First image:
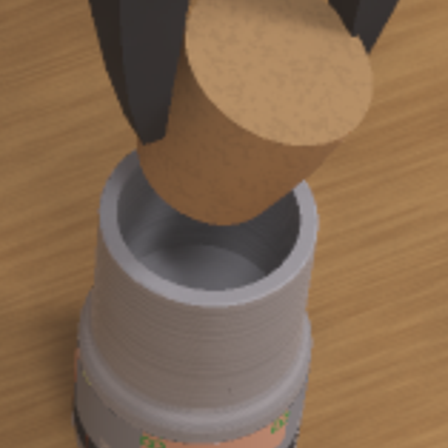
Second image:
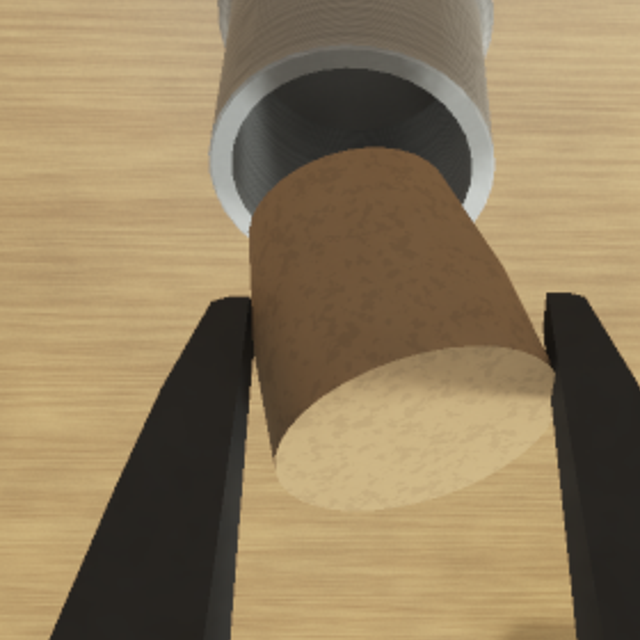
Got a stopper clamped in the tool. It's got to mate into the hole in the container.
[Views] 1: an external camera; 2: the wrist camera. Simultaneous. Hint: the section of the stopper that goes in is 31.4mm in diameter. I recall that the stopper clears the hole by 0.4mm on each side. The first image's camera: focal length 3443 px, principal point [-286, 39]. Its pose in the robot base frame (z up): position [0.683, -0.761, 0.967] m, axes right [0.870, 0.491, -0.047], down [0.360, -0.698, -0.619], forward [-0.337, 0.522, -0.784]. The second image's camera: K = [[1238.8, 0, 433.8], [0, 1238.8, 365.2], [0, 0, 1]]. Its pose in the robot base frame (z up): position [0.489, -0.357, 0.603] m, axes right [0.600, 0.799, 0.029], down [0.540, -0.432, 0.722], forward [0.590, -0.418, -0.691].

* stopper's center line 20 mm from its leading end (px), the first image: [251, 98]

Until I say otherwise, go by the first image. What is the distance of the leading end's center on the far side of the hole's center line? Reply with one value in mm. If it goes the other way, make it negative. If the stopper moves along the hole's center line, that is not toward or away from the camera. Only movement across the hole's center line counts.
2.0
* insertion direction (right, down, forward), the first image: [0.05, 0.62, 0.78]
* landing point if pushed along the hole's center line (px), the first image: [202, 205]
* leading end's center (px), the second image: [350, 221]
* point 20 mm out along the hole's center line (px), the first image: [216, 147]
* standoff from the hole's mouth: 13.3 mm
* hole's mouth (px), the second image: [352, 171]

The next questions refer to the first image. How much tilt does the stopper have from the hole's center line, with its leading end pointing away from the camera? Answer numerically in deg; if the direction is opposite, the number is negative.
1

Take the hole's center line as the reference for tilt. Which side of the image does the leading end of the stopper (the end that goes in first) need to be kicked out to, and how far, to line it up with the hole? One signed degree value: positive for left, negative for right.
-18°
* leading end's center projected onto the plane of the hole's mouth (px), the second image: [352, 157]
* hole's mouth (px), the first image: [208, 214]
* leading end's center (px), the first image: [207, 160]
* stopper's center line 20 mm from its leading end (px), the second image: [392, 349]

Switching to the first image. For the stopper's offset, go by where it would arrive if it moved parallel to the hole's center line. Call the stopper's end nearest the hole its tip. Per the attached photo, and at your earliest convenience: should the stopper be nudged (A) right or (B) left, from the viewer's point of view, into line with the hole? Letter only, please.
A

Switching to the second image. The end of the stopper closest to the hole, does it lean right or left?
It leans left.

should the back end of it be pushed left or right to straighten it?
left
